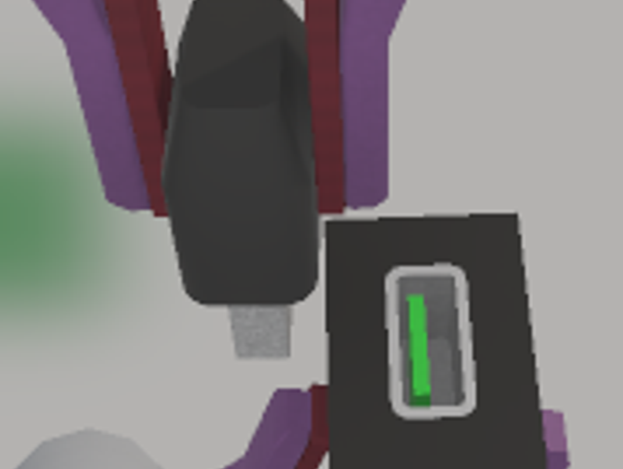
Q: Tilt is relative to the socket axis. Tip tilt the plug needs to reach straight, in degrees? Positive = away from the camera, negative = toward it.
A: +5°
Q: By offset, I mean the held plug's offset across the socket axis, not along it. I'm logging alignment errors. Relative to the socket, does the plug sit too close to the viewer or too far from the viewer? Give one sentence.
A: It sits too far from the viewer.
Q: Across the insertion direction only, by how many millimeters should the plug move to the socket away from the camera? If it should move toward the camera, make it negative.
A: -4.4 mm
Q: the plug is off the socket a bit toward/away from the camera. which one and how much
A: away, 4.4 mm
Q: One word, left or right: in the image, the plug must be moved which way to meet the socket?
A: right
